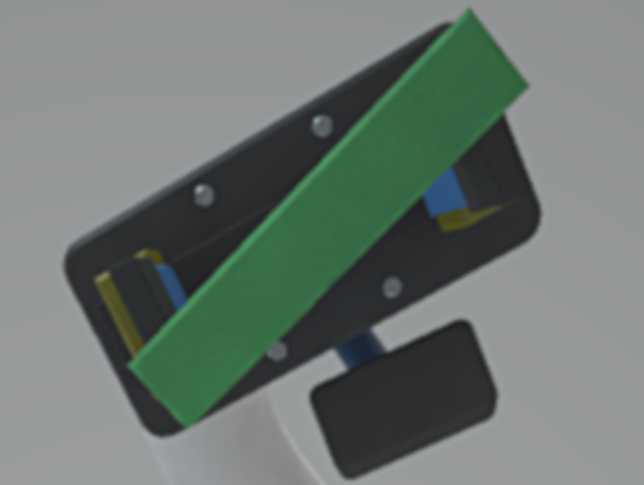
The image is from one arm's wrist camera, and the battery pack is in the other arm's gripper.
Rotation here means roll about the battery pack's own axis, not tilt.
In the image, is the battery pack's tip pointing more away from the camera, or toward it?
Toward
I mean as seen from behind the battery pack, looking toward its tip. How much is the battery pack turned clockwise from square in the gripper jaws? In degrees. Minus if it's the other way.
16.3
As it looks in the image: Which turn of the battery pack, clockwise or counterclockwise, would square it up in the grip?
Clockwise
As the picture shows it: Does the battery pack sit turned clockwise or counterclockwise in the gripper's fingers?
Counterclockwise
